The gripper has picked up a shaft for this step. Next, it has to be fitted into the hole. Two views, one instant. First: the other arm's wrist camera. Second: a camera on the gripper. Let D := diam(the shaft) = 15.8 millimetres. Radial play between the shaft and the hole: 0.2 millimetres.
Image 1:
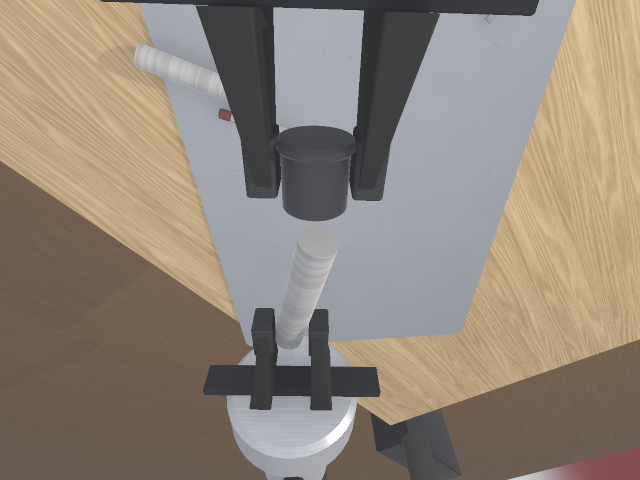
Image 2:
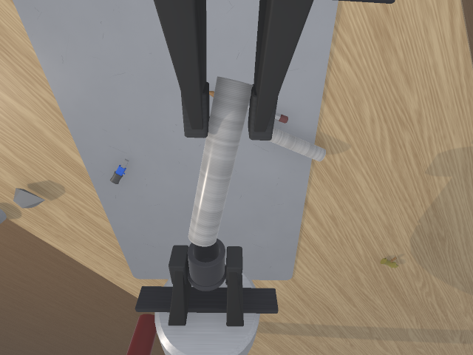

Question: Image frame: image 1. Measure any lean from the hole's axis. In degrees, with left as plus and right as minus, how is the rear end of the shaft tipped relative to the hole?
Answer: +10°
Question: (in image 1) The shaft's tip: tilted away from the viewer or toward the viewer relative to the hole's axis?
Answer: Toward
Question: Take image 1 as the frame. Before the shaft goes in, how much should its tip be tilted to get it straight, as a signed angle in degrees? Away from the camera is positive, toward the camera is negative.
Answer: +14°
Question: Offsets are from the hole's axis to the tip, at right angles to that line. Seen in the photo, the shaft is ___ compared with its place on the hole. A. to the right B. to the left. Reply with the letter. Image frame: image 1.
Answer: A
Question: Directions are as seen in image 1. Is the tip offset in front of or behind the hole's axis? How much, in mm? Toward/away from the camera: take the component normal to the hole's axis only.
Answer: In front, 2 mm
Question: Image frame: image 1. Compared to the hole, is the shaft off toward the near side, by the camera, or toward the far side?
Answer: Toward the near side, 2 mm.
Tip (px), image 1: [318, 240]
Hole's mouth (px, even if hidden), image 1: [314, 205]
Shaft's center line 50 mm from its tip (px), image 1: [297, 306]
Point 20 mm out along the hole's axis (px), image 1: [313, 250]
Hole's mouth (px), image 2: [206, 250]
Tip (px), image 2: [202, 237]
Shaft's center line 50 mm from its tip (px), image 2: [220, 152]
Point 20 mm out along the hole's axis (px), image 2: [205, 227]
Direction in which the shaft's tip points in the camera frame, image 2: [-0.22, 0.90, 0.38]
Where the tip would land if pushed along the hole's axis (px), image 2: [203, 252]
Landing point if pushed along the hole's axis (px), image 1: [319, 207]
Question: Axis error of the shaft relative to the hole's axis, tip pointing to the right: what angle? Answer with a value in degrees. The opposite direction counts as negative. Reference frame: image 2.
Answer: -12
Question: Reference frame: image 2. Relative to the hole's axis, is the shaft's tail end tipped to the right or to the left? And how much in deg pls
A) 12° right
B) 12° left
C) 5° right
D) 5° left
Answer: A
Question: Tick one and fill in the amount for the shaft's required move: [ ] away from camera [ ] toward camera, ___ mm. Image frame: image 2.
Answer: Away from camera, 1 mm
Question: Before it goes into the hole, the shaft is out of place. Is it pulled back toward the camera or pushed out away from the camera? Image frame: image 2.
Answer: Pulled back
